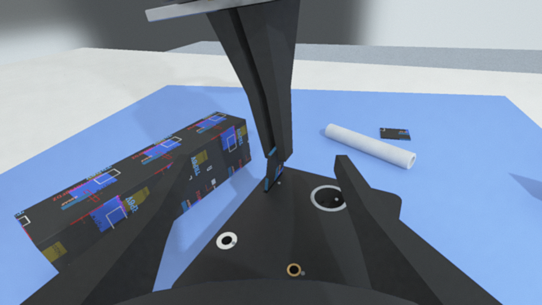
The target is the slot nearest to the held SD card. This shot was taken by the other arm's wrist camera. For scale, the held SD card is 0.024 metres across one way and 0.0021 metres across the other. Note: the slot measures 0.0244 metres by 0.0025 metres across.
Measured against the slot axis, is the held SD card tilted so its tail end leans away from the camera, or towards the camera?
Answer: towards
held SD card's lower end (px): (274, 179)
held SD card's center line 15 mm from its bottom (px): (276, 163)
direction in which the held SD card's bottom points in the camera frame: [-0.07, 0.74, 0.66]
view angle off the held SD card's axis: 42.7°
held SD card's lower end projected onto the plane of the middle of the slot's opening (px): (274, 180)
